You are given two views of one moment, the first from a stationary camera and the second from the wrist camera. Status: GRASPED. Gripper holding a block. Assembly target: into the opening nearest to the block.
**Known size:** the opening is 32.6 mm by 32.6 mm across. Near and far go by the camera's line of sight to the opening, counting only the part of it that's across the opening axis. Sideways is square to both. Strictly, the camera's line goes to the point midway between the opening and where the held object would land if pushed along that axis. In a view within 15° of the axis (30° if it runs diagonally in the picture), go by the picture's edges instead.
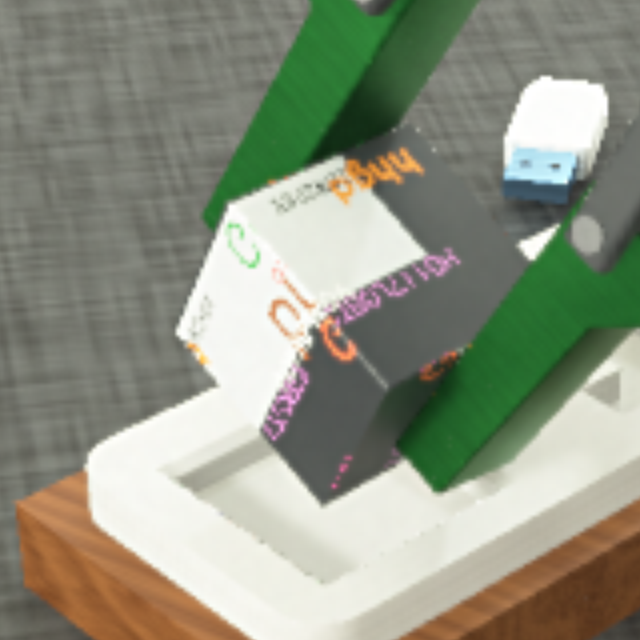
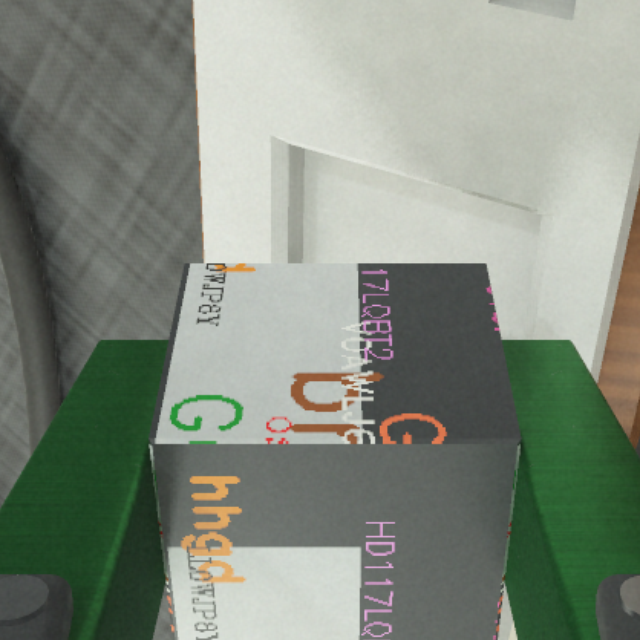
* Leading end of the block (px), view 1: (334, 373)
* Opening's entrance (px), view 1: (337, 474)
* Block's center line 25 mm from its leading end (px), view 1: (394, 259)
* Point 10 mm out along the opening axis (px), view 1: (336, 415)
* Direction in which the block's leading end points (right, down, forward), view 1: [-0.36, 0.50, 0.78]
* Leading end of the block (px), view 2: (335, 377)
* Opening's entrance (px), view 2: (395, 294)
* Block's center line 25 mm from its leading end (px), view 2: (335, 550)
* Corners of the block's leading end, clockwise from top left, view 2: (184, 261), (485, 261), (467, 478), (203, 478)
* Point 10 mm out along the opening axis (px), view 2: (361, 339)
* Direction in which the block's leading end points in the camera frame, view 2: [0.00, -0.53, 0.85]
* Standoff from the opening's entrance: 1.7 cm
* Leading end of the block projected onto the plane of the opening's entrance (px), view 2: (396, 295)
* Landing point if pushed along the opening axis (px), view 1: (336, 475)
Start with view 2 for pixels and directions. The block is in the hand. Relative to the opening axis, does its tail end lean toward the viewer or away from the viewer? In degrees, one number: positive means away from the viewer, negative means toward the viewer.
-13
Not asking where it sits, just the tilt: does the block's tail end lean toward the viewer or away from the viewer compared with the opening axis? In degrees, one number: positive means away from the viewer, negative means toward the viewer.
-13
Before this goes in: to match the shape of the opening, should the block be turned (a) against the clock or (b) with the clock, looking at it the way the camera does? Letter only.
b
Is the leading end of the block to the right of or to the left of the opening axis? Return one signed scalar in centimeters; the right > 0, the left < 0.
0.0
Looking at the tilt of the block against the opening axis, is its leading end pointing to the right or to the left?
Left
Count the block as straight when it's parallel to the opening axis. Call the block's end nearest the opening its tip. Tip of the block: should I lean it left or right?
Right.
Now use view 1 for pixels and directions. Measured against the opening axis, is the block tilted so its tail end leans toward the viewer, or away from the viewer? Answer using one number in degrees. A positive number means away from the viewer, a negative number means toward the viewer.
-20
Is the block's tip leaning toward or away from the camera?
It's leaning away from the camera.
